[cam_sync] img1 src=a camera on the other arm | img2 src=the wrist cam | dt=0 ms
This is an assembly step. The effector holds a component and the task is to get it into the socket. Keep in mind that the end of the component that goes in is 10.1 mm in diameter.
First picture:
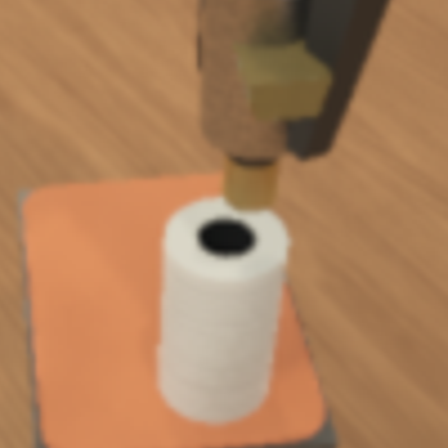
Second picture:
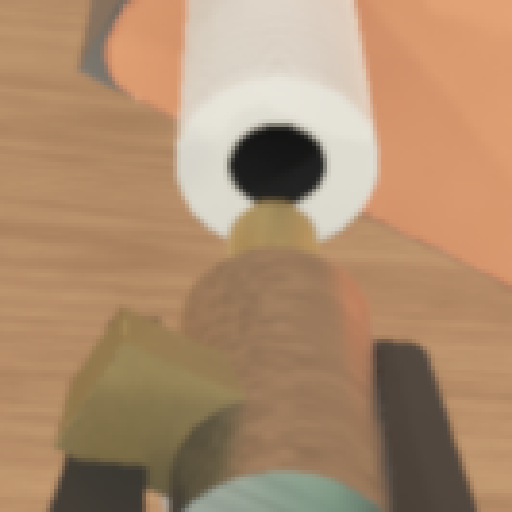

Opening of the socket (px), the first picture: (226, 237)
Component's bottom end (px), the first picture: (249, 196)
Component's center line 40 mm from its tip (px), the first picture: (262, 8)
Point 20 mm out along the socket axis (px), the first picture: (233, 152)
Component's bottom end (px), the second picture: (272, 237)
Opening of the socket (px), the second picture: (277, 165)
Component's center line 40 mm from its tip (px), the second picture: (280, 491)
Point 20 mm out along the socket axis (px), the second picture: (281, 268)
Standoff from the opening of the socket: 8.2 mm
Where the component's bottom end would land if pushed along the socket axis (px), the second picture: (271, 196)
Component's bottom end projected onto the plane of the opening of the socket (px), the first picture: (245, 230)
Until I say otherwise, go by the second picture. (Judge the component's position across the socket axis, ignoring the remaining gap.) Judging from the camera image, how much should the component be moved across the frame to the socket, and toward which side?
0.8 mm toward the right
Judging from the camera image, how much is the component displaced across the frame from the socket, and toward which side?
0.8 mm toward the left
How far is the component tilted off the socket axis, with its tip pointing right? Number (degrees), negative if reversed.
0.2
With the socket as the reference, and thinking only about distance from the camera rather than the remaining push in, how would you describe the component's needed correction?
Closer to the camera
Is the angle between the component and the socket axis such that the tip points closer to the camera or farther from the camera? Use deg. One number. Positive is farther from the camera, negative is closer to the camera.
1.0
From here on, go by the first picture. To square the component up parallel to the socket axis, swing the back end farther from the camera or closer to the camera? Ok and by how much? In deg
Farther, 0.9 degrees
